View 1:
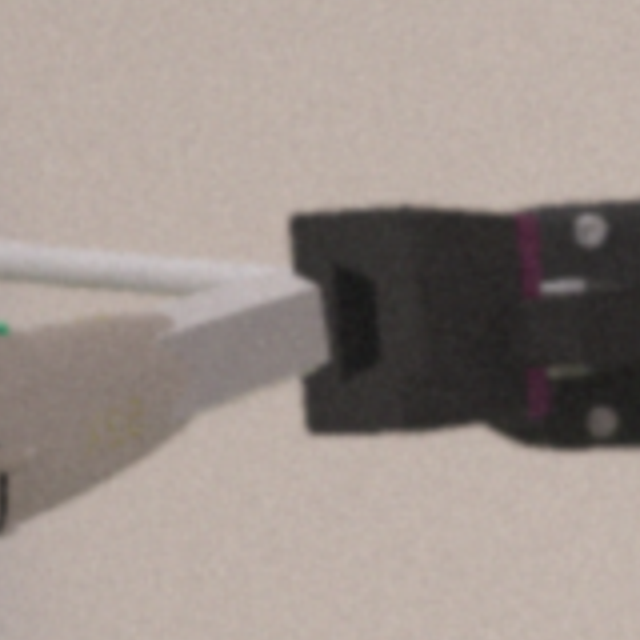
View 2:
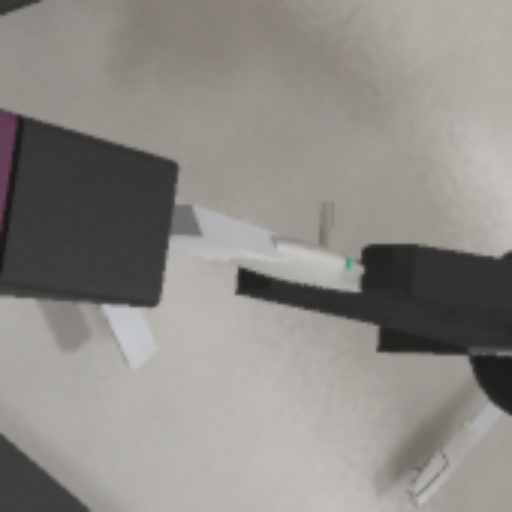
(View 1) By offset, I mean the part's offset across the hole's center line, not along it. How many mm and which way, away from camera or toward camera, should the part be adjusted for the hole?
2.5 mm away from the camera.
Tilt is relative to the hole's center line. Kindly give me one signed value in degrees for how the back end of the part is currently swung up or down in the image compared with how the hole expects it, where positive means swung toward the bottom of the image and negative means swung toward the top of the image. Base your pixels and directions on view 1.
+10°
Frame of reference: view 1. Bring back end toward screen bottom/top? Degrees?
Toward screen top, 10°
